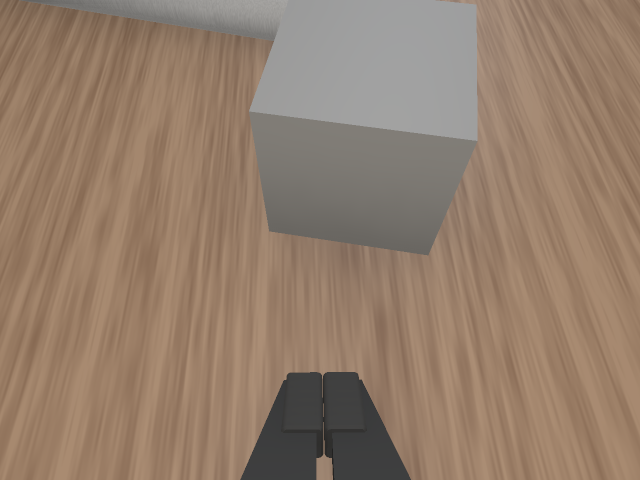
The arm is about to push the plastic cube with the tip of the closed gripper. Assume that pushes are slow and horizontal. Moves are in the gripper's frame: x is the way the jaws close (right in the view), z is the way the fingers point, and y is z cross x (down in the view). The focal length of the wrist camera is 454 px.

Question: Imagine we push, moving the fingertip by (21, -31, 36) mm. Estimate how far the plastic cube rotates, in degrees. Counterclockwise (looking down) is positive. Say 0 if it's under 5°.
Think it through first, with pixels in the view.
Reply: The push goes from (322, 385) to (395, 214).
In the view, it goes mostly up.
The center of mass is at (364, 127). Projected to the push's height, it's at (358, 171).
The push's line passes right of the center of mass.
Pushing up, right of the center of mass, turns it counterclockwise.
Answer: 15

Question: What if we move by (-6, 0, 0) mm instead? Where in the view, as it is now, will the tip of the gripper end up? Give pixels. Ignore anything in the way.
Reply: (295, 385)

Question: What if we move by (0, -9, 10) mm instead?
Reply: (321, 329)
